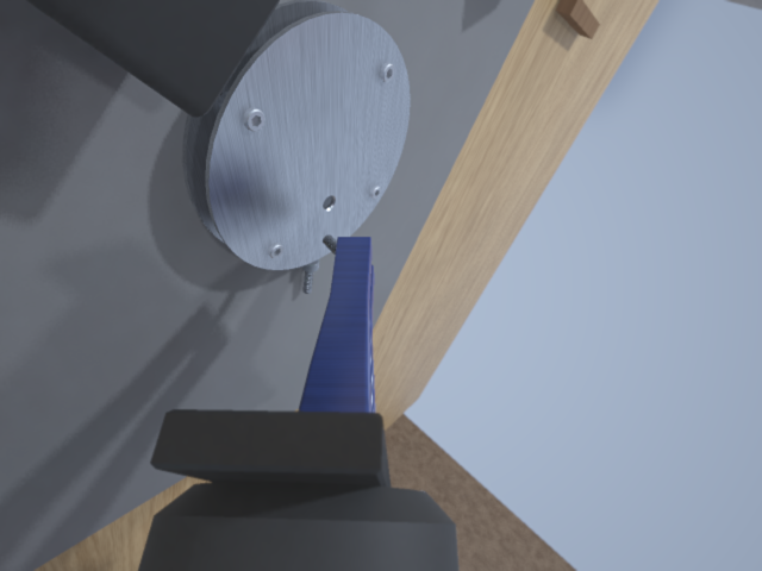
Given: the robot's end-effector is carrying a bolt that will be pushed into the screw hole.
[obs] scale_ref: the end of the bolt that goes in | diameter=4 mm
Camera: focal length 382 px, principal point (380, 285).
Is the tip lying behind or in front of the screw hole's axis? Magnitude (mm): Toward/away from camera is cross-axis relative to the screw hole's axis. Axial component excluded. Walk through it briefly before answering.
Tip at (326, 238), screw hole at (329, 203)
Gap along the axis ≈ 10.3 mm
Pushed straight in, it lands at (306, 223)
Its miss has a component of 6.4 px toward the viewer
Scale that way ≈ 1.69 px/mm
Offset = 6.4 / 1.69 = 3.8 mm
=> 3.8 mm in front
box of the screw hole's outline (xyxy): [323, 196, 334, 209]
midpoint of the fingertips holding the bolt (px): (357, 258)
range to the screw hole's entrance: 14.3 cm
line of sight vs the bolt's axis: 57°
